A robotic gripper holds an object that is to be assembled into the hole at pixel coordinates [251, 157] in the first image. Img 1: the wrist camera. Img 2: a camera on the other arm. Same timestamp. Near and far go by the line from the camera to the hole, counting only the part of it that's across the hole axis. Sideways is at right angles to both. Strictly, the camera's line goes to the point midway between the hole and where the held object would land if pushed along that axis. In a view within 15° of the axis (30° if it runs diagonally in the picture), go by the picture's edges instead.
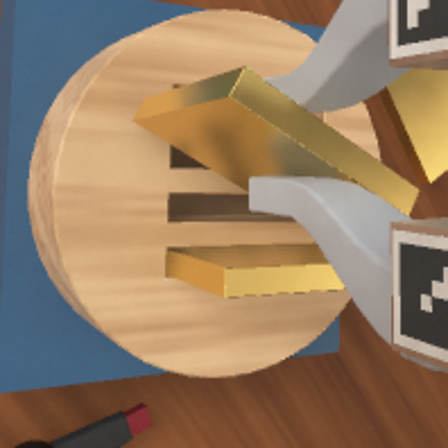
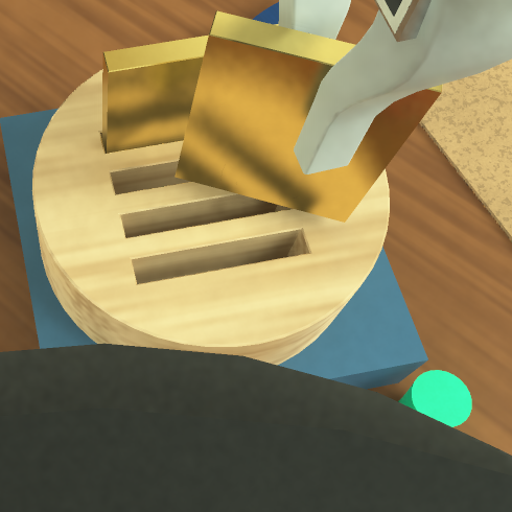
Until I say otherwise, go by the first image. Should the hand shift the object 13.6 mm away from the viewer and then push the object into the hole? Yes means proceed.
No. Tilt the object's rear end 3 degrees toward the bottom of the picture, pivoting on its leading end. Roll it 28 degrees anticlockwise, as seen from its rear end. Then make that move, and push it straight in.

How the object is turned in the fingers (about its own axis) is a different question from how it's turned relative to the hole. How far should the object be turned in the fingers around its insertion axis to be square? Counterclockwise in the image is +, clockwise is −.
31°

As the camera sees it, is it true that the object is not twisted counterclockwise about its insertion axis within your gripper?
Yes
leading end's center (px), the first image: (213, 156)
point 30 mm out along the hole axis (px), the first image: (314, 158)
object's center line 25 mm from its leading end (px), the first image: (261, 152)
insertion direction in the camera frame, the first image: [-0.51, 0.01, 0.86]
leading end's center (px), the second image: (261, 189)
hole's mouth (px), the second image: (207, 210)
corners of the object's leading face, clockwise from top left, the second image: (180, 157), (348, 202), (344, 222), (174, 177)
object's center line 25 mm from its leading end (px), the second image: (287, 133)
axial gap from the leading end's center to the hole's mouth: 5.5 mm
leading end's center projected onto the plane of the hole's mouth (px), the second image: (256, 200)
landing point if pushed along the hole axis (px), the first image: (204, 156)

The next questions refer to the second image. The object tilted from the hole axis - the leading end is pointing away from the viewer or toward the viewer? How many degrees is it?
2 degrees away

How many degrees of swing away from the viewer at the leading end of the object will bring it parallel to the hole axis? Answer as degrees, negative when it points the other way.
-2
